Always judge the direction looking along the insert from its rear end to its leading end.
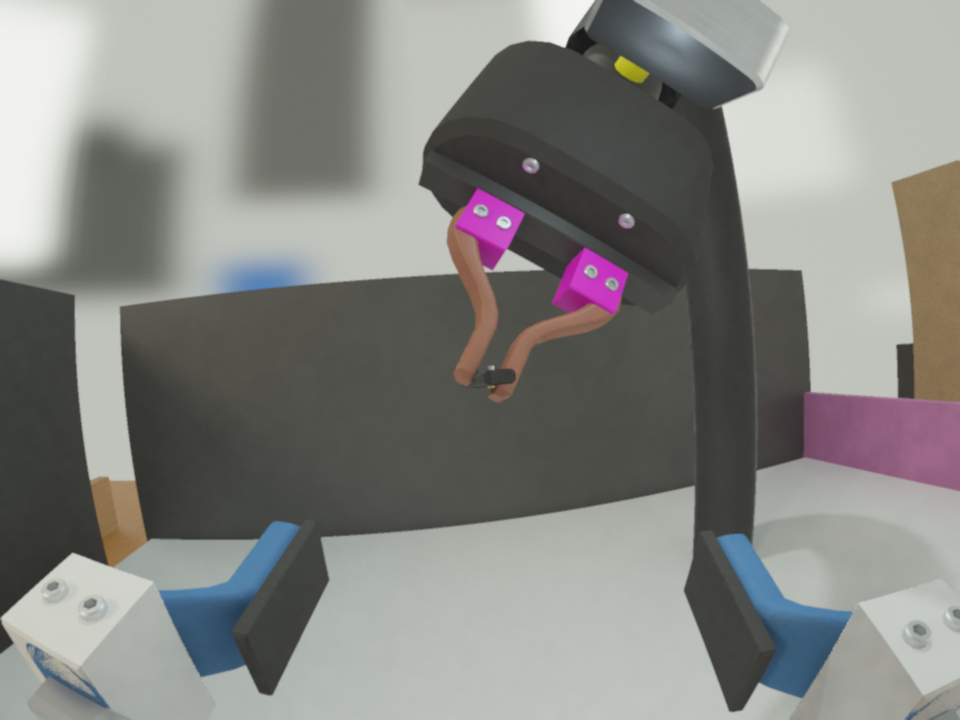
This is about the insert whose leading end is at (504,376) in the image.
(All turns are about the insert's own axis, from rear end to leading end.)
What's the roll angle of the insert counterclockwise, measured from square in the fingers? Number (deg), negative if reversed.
-32
